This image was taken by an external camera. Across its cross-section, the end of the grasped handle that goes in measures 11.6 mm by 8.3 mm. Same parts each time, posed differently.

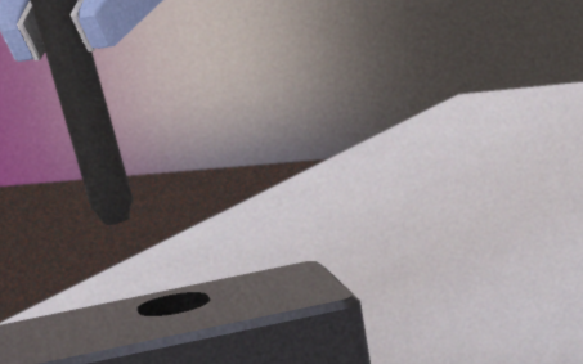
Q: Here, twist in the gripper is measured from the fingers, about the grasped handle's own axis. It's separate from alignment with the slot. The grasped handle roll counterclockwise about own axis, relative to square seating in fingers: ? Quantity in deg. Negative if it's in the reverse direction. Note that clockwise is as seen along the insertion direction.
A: 30
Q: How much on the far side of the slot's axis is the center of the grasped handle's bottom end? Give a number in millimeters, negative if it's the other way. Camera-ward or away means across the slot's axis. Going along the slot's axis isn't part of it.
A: -0.9
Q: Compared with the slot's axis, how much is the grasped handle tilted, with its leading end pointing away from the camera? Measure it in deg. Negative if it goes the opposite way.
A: 7
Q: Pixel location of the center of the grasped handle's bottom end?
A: (116,218)
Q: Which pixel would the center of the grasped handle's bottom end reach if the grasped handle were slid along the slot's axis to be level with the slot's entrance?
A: (135,312)
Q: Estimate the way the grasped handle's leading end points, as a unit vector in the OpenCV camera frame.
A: [0.23, 0.90, 0.38]

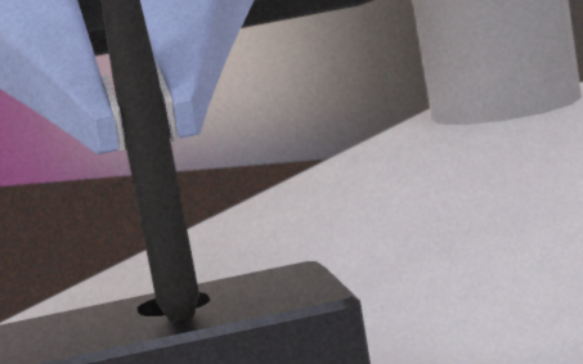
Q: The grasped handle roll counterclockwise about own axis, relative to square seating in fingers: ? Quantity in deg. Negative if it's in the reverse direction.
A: -3
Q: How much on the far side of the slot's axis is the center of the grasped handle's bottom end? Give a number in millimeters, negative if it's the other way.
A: -12.0
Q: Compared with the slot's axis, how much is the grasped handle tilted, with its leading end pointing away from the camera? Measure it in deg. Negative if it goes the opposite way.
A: 0
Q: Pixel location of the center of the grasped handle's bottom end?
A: (181,316)
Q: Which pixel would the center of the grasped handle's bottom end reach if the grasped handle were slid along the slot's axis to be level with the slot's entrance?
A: (181,316)
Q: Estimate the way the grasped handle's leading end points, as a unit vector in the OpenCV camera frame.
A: [0.17, 0.95, 0.26]

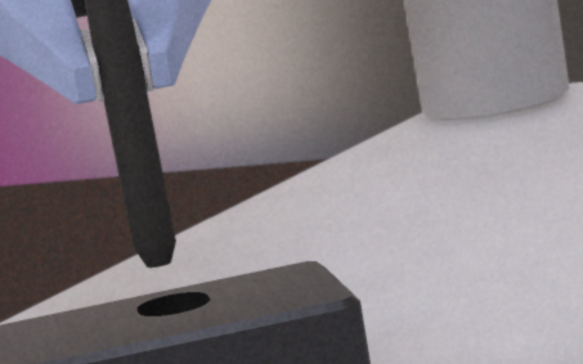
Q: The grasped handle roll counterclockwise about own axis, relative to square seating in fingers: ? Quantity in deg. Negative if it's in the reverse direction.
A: 0
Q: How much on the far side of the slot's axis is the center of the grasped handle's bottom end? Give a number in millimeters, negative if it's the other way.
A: -0.2
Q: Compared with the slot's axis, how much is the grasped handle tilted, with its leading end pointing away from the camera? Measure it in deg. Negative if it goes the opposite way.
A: 0
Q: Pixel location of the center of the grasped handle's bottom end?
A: (158,263)
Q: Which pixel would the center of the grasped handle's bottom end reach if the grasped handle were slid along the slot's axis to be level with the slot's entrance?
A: (166,305)
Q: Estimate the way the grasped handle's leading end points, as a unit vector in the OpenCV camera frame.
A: [0.18, 0.95, 0.26]

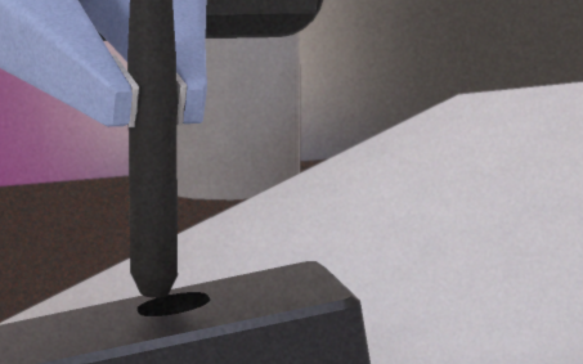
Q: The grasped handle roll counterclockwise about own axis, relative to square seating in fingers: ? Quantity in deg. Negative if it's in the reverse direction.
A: 0
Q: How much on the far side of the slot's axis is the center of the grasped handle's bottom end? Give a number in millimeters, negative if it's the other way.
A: 2.1
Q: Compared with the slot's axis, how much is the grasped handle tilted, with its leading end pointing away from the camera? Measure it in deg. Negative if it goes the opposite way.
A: -1
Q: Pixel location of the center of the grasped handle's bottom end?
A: (154,294)
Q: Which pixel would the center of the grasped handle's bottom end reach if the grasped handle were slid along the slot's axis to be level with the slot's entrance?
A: (156,304)
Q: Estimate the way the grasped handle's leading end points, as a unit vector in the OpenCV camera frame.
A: [0.00, 0.97, 0.24]
